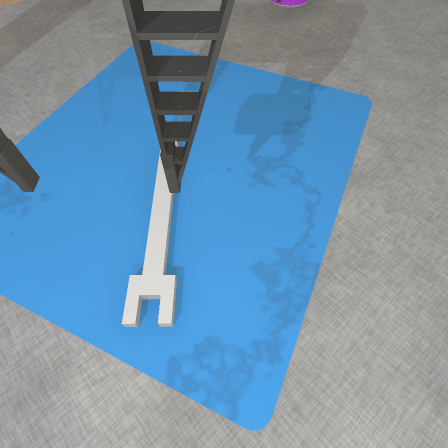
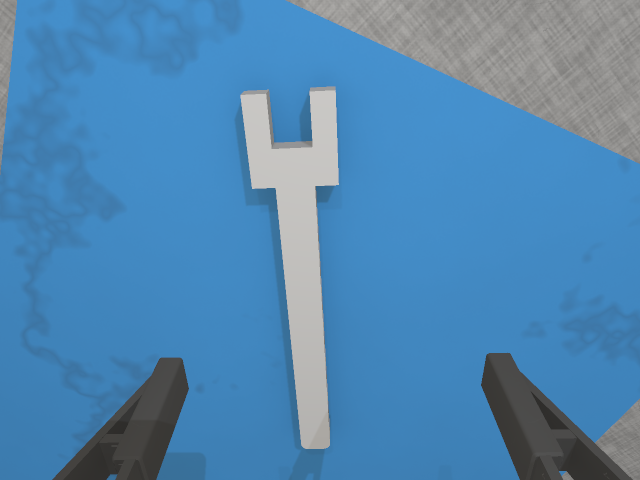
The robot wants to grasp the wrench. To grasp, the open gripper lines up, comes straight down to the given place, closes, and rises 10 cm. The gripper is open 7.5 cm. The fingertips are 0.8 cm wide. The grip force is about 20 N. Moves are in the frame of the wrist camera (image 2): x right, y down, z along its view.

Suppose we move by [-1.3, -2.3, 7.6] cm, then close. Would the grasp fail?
Yes
